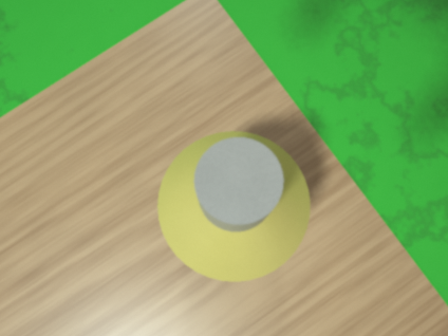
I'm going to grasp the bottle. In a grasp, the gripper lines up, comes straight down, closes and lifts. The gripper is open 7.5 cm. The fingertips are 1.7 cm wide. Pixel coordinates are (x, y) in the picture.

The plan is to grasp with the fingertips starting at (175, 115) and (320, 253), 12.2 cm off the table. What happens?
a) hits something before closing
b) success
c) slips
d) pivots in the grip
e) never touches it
b
